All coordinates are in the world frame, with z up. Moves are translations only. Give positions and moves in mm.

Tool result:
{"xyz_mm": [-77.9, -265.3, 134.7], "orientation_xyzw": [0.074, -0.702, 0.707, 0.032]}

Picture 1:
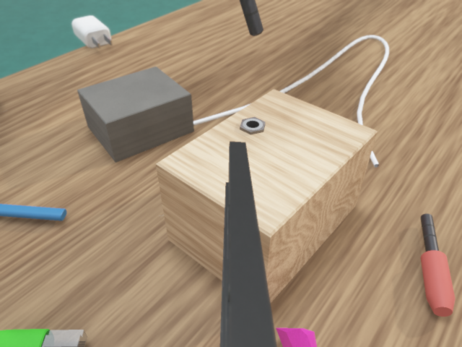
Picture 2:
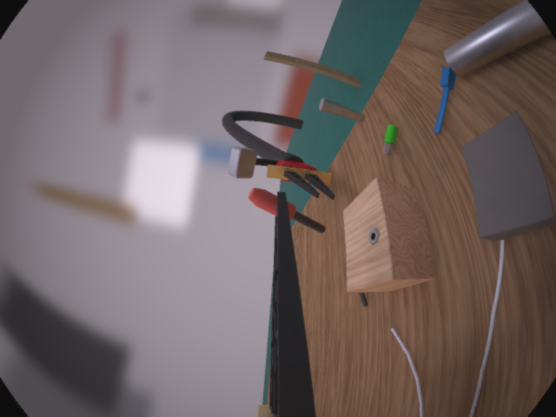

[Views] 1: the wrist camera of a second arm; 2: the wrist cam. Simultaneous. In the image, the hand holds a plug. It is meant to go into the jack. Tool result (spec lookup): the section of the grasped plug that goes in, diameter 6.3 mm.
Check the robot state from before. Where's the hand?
[-77.9, -265.3, 134.7]
